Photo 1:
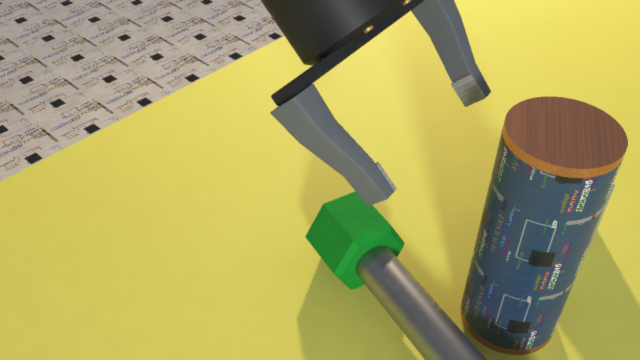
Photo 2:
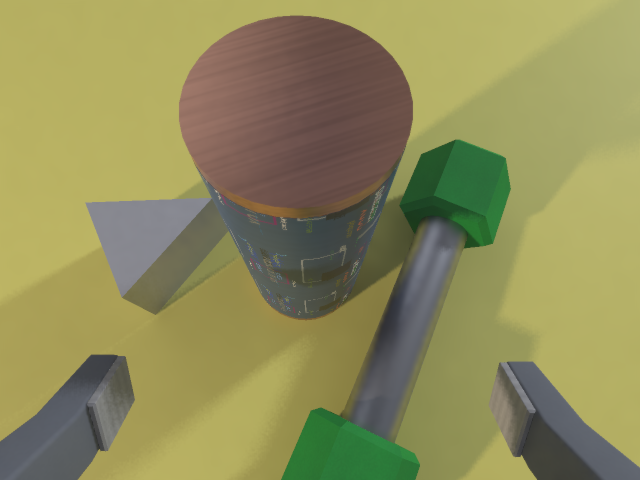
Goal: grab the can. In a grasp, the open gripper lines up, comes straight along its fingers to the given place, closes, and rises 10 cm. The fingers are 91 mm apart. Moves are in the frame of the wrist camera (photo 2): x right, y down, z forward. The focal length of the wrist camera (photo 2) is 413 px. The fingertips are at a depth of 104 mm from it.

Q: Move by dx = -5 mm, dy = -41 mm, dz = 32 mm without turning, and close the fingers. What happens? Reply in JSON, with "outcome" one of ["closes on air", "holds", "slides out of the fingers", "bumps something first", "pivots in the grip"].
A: {"outcome": "holds"}

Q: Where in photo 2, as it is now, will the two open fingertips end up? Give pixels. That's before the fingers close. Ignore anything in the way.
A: (161, 220) and (439, 226)

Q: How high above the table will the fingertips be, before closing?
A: 86 mm
